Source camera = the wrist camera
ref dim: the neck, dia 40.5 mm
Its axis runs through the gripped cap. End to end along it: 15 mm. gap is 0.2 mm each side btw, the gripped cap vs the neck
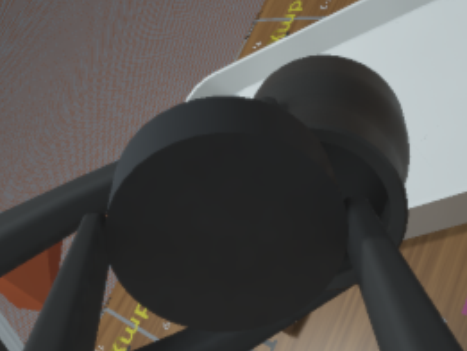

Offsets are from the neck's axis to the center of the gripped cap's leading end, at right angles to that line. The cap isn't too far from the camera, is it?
No, it isn't.
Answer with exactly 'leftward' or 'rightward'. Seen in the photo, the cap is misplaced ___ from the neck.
leftward
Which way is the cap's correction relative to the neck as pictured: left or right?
Right
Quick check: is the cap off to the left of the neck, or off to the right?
It's off to the left.
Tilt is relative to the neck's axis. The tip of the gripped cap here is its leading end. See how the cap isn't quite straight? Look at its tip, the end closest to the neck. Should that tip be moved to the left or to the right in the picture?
Right
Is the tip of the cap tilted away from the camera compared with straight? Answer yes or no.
no
